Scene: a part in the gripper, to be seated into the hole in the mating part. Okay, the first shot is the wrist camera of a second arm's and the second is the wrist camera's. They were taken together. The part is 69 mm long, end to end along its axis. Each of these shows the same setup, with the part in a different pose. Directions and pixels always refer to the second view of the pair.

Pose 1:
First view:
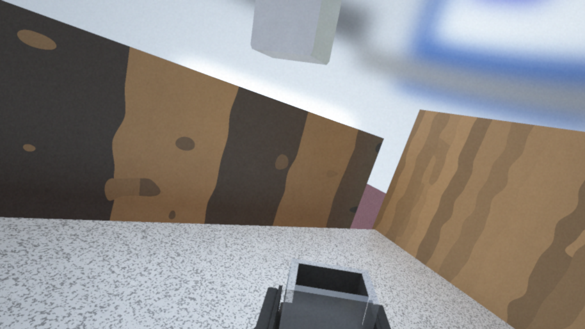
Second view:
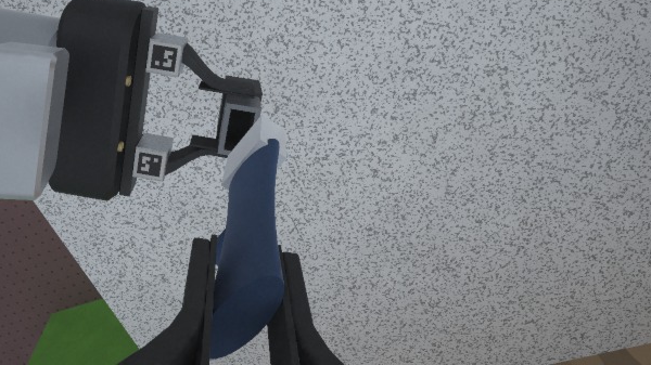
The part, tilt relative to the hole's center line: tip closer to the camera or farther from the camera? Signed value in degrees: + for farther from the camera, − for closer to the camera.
-1

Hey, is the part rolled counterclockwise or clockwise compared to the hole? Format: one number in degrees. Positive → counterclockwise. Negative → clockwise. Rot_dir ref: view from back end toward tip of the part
-27

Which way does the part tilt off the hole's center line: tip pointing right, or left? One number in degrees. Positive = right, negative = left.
5

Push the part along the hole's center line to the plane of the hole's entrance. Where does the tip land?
(249, 88)

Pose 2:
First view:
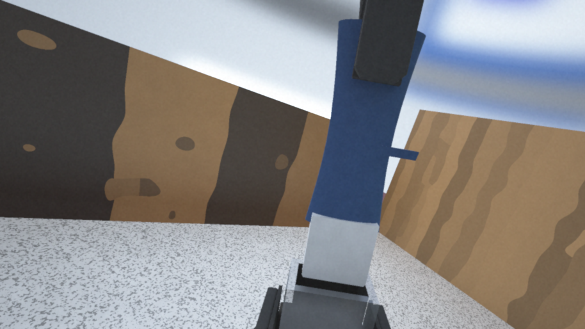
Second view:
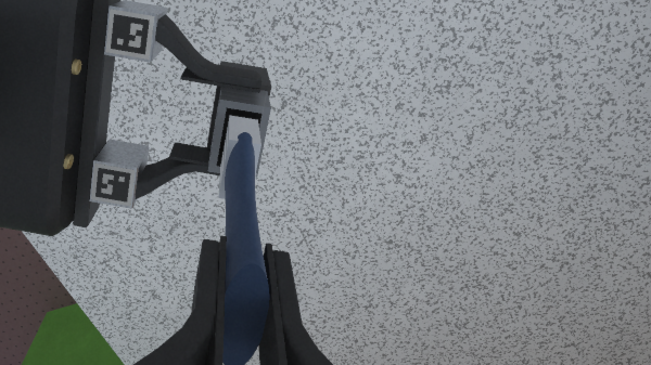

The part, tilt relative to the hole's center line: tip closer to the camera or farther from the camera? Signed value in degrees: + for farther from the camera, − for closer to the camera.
0

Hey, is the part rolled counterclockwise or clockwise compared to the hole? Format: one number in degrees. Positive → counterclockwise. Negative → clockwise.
0

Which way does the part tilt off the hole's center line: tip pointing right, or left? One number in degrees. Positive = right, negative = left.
0

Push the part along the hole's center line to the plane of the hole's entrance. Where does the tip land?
(238, 140)

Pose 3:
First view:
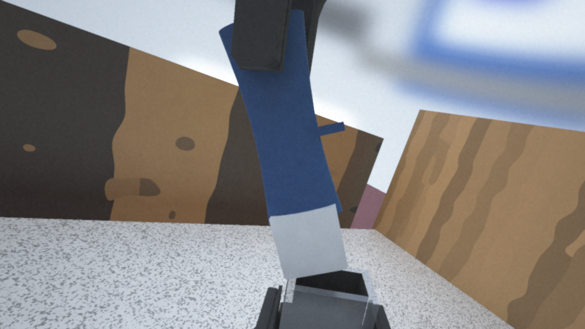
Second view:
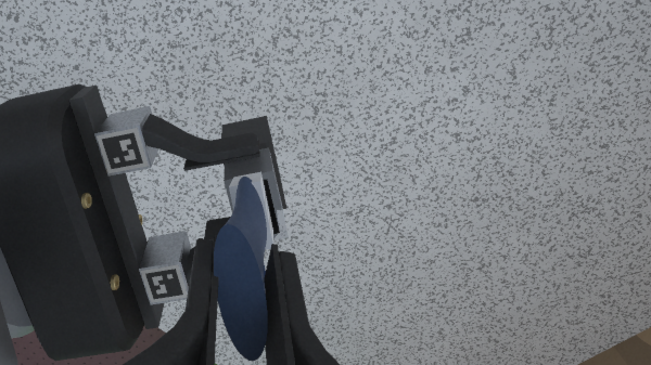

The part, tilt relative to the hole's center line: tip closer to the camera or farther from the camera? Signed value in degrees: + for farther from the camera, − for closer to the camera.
21

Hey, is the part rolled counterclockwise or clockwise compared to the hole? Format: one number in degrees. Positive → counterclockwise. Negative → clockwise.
-1

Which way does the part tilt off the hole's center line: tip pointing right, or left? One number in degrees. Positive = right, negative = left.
3

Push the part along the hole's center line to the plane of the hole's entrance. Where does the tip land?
(252, 196)
